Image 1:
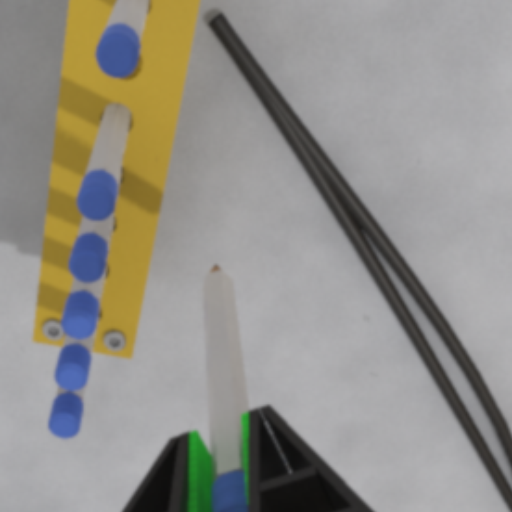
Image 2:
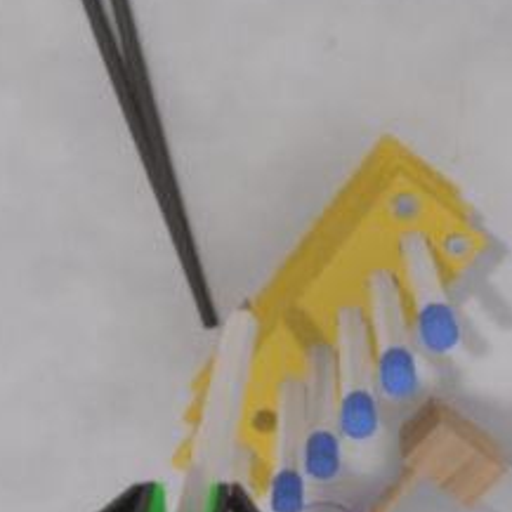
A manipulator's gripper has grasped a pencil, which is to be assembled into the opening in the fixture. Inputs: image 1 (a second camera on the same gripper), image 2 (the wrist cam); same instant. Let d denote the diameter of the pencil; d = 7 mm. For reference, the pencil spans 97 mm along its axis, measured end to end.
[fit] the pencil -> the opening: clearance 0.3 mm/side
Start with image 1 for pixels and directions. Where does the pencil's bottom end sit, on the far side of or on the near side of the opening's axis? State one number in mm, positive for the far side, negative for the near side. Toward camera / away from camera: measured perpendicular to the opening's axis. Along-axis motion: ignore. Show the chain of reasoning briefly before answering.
Image 1: leading end at x=216, y=265, opening at x=125, y=62
Image 2: leading end at x=247, y=300, opening at x=265, y=421
Let g be the gap along the axis, d the offset away from image 1's camera, and s the offset to the right in image 1
s ≈ 23.6 mm
In image 1 it looks 35.0 mm out along the axis: 0.23 g + 0.94 d - 0.24 s = 35.0
In image 2 it looks -27.5 mm out along the axis: 0.52 g - 0.79 d - 0.33 s = -27.5
Solving: g = 20.3 mm, d = 38.3 mm
Final answer: +38.3
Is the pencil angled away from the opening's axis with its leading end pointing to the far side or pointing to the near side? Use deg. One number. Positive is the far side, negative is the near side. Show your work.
Leading end at x=216, y=265
50 mm back along its center line: x=224, y=365
If it were straight, that would be at x=221, y=382
The difference has a component of 16.2 px to the near side
At about 4.61 px/mm, that's 16.2 / 4.61 = 3.5 mm
Its rear end leans asin(3.5 / 50) = 4° that way, so its leading end points to the far side
Final answer: +4
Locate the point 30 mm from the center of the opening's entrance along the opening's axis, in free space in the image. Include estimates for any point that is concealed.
x=115, y=98
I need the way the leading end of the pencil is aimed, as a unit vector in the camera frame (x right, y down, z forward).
[-0.01, -0.53, 0.85]
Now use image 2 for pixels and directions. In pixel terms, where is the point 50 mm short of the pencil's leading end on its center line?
x=218, y=423
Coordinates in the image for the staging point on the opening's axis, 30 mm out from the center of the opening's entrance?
x=259, y=484
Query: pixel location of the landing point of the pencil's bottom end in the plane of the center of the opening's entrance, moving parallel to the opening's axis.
x=252, y=269
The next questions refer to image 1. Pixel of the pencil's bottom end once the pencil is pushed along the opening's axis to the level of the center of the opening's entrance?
x=214, y=231
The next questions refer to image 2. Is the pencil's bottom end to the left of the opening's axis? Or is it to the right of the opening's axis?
Left
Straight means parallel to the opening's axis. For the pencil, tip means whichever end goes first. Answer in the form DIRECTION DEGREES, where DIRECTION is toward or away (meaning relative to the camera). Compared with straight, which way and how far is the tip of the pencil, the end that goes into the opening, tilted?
toward 4
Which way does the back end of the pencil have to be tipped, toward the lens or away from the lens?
Toward the lens
